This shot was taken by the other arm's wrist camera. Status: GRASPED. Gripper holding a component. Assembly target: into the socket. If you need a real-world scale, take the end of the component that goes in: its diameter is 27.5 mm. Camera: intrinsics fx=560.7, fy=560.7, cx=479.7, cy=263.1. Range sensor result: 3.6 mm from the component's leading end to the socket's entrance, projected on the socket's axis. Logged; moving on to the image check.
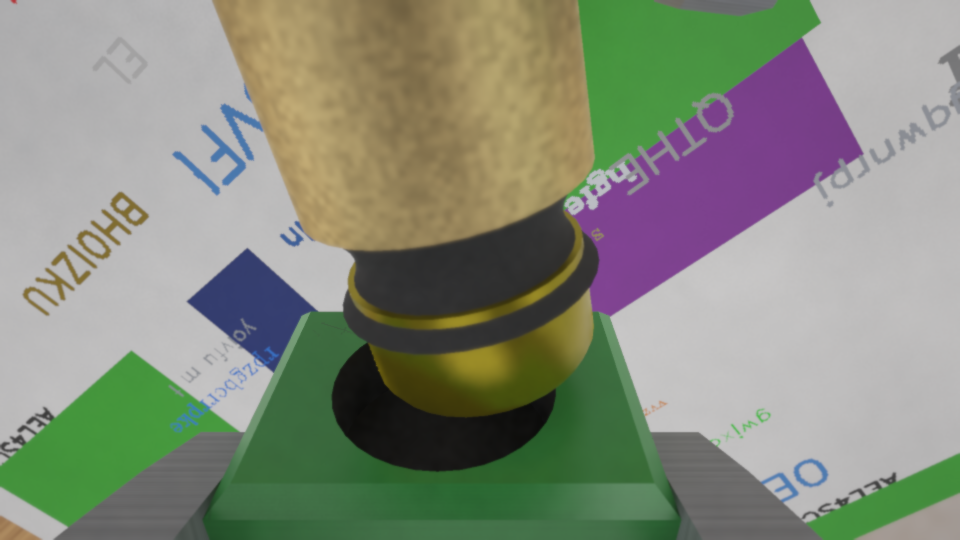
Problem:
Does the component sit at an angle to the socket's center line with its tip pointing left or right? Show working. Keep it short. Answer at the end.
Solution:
Tip at [485, 341]
30 mm back along its center line: [428, 108]
If it were straight, that would be at [487, 103]
The difference has a component of 58.9 px left
At about 9.85 px/mm, that's 58.9 / 9.85 = 6.0 mm
Its rear end leans asin(6.0 / 30) = 12° that way, so its tip points right
So: Right
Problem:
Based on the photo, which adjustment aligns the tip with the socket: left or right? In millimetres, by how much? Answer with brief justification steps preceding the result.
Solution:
Tip at [485, 341], socket at [444, 381]
Gap along the axis ≈ 3.6 mm
Pushed straight in, it lands at [485, 363]
Its miss has a component of 41.1 px right
Scale that way ≈ 7.83 px/mm
Offset = 41.1 / 7.83 = 5.2 mm
So: Left, 5.2 mm
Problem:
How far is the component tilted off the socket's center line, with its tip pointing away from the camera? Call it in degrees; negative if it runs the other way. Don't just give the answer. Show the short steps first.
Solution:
If it were straight, the component would be seen about 53° from end-on
It's seen about 54° from end-on
Its rear end leans 54 - 53 = 1° away from the camera, so its tip points towards the camera
So: -1
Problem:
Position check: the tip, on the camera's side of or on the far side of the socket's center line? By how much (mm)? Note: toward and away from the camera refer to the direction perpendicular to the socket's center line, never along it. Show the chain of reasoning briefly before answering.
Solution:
Tip at [485, 341], socket at [444, 381]
Gap along the axis ≈ 3.6 mm
Pushed straight in, it lands at [485, 363]
Its miss has a component of 17.3 px away from the camera
Scale that way ≈ 5.15 px/mm
Offset = 17.3 / 5.15 = 3.4 mm
So: Far side, 3.4 mm
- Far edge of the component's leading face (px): [482, 288]
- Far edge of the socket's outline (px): [446, 318]
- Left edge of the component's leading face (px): [386, 359]
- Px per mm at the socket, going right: 8.0
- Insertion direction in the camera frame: [0.00, 0.87, 0.49]
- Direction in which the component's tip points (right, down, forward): [0.20, 0.86, 0.48]
